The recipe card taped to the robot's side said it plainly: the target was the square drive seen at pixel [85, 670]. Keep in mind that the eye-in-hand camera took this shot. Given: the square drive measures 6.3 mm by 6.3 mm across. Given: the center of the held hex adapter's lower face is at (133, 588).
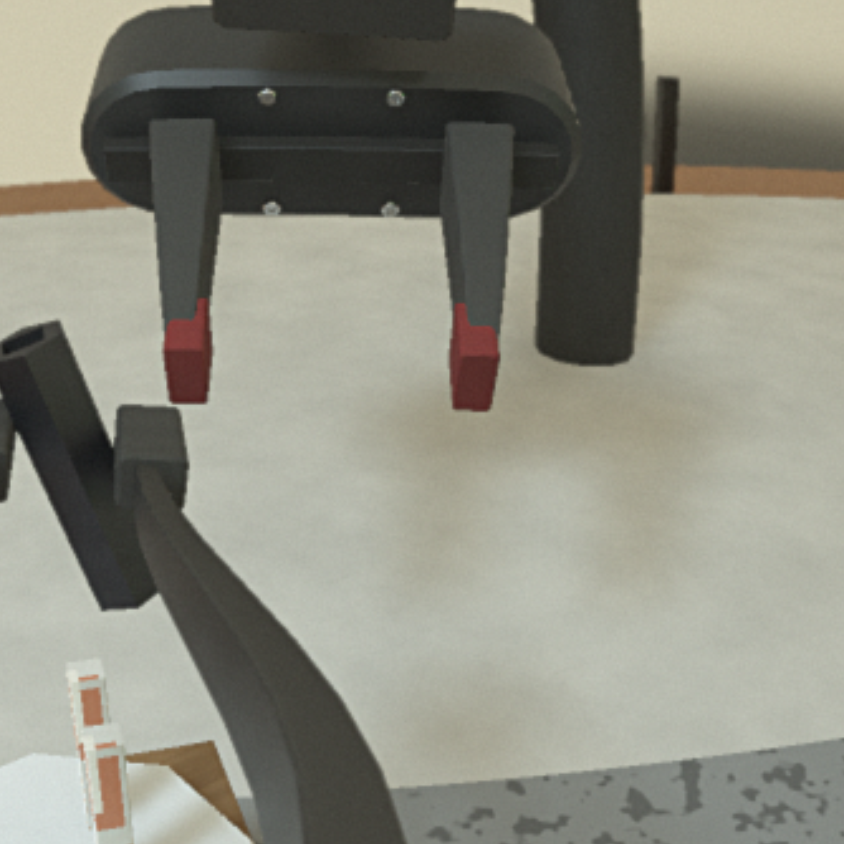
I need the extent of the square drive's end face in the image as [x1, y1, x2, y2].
[65, 657, 105, 682]
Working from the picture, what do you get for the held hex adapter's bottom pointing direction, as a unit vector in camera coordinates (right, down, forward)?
[0.34, 0.83, 0.43]
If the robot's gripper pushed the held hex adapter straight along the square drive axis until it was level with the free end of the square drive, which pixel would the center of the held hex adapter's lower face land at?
(140, 678)
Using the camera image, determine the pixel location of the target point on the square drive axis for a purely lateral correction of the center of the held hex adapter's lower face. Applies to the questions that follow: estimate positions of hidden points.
(75, 580)
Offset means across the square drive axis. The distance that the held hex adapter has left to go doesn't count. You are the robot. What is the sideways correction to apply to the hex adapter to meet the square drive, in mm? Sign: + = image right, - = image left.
-9.7 mm
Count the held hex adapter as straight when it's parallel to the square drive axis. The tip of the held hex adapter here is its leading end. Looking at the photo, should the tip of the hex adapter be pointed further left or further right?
It should be pointed further left.
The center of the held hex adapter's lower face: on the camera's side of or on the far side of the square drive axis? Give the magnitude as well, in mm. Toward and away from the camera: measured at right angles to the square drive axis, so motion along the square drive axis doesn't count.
camera's side, 4.3 mm
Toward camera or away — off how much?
4.3 mm toward the camera.
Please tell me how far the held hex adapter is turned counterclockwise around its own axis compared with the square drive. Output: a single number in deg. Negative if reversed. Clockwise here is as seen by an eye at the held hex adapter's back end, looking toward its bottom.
-3.2
